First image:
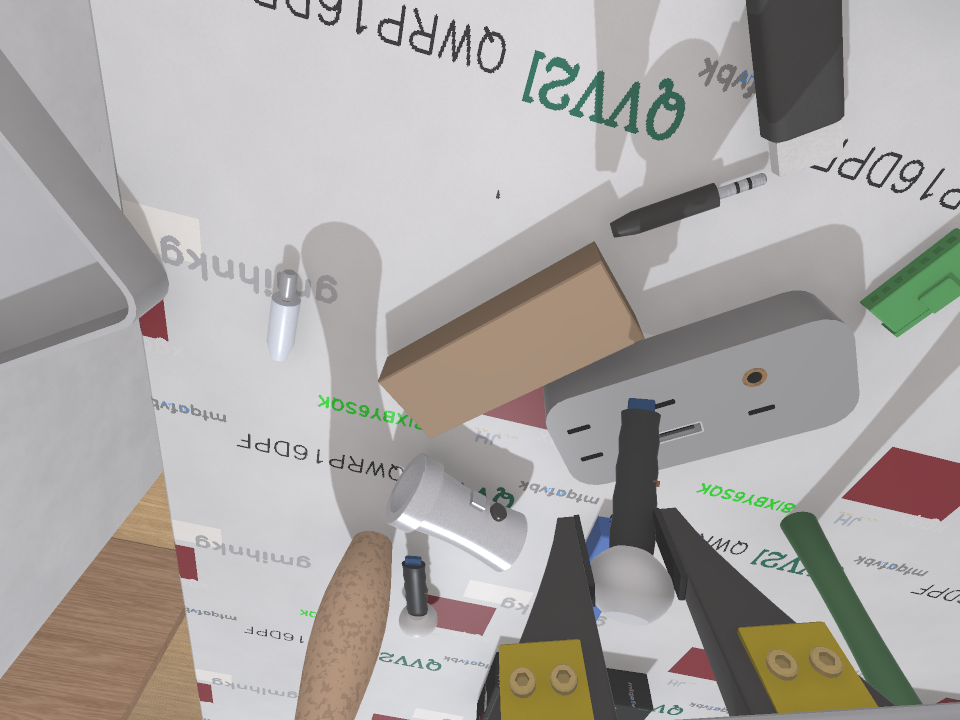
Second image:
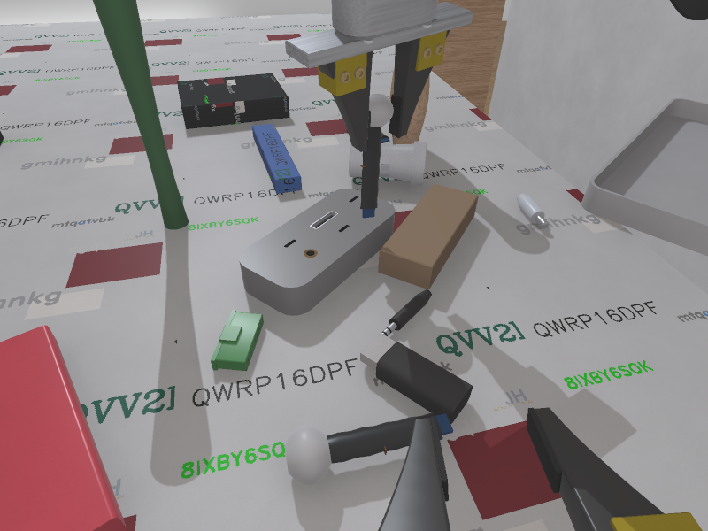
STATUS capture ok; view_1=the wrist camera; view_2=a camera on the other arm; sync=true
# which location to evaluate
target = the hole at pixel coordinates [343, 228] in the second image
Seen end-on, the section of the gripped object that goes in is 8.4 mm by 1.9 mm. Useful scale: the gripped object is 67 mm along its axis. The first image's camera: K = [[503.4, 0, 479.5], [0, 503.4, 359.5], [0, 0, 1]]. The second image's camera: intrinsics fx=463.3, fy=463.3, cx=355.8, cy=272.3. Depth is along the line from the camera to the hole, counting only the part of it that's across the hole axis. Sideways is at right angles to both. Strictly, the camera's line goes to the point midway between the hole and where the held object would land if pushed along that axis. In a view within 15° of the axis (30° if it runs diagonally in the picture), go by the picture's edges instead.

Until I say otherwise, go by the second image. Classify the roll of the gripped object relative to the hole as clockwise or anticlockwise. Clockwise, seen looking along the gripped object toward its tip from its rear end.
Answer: Clockwise
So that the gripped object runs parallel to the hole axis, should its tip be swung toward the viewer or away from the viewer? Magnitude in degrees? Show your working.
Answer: If it were straight, the gripped object would be seen about 57° from end-on
It's seen about 78° from end-on
Its rear end leans 78 - 57 = 21° away from the viewer, so its tip points toward the viewer
Answer: 21 degrees away
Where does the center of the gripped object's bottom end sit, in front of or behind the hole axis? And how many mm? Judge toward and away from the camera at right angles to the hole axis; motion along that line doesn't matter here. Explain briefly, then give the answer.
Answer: The second image: tip at (368, 217), hole at (343, 228)
The first image: tip at (641, 400), hole at (662, 404)
Let g be the gap along the axis, d the offset away from the second image's camera, and s the offset to the right in the second image
s ≈ 14.3 mm
In the second image it looks 6.5 mm out along the axis: 0.82 g + 0.57 d - 0.02 s = 6.5
In the first image it looks -5.6 mm across the axis (right is positive): -0.83 d - 0.56 s = -5.6
Solving: g = 10.3 mm, d = -2.9 mm
Answer: 2.9 mm in front
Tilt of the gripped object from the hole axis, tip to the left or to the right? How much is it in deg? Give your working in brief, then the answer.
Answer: Tip at (368, 217)
50 mm back along its center line: (373, 127)
If it were straight, that would be at (371, 134)
The difference has a component of 2.1 px to the right
At about 1.89 px/mm, that's 2.1 / 1.89 = 1.1 mm
Its rear end leans asin(1.1 / 50) = 1° that way, so its tip points to the left
Answer: 1 degree left
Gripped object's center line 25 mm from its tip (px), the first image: (636, 468)
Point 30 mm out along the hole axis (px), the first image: (685, 467)
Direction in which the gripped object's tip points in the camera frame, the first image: [0.25, -0.76, 0.60]
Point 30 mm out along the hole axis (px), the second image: (343, 183)
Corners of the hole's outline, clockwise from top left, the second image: (337, 231), (346, 224), (349, 225), (340, 232)
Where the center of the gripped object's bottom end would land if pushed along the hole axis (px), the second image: (367, 231)
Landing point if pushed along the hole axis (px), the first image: (635, 381)
